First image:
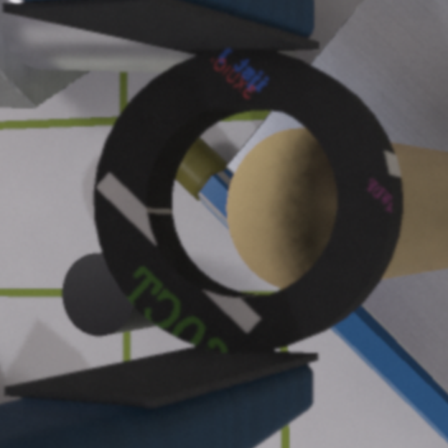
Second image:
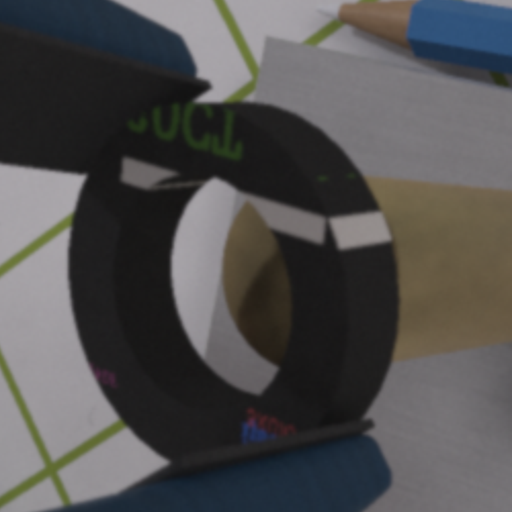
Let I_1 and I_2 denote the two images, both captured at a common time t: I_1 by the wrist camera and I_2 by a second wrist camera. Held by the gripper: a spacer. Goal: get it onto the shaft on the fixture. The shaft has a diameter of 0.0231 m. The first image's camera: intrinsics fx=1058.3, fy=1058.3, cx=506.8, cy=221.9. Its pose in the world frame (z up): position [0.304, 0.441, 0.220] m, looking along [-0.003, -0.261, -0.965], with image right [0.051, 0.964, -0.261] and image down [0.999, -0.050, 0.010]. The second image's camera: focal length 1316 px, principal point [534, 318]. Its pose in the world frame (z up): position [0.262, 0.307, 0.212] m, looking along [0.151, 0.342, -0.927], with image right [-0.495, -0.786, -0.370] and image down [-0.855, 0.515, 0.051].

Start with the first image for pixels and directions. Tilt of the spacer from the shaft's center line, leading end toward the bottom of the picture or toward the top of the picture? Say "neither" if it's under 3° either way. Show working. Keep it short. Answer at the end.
Leading end at [261, 202]
10 mm back along its center line: [236, 200]
If it were straight, that would be at [221, 201]
The difference has a component of 1.6 px toward the top of the picture
At about 8.28 px/mm, that's 1.6 / 8.28 = 0.2 mm
Its back end leans asin(0.2 / 10) = 1° that way, so its leading end points toward the bottom of the picture
Answer: neither
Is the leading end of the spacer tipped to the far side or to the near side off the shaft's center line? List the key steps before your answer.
Leading end at [261, 202]
10 mm back along its center line: [236, 200]
If it were straight, that would be at [221, 201]
The difference has a component of 13.8 px to the near side
At about 7.42 px/mm, that's 13.8 / 7.42 = 1.9 mm
Its back end leans asin(1.9 / 10) = 11° that way, so its leading end points to the far side
Answer: Far side
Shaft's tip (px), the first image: [300, 209]
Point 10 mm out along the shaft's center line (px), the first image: [266, 209]
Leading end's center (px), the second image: [255, 283]
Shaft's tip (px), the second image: [308, 273]
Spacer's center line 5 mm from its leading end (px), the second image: [221, 289]
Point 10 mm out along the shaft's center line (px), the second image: [257, 274]
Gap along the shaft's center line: 11.2 mm
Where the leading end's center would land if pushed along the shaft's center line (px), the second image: [312, 280]
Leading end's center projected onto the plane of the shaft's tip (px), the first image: [300, 202]
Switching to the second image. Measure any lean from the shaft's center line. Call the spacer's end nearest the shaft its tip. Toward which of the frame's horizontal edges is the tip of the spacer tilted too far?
Toward the top edge
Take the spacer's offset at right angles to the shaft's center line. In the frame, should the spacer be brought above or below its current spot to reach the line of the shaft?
Above
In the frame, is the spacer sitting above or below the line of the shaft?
Below
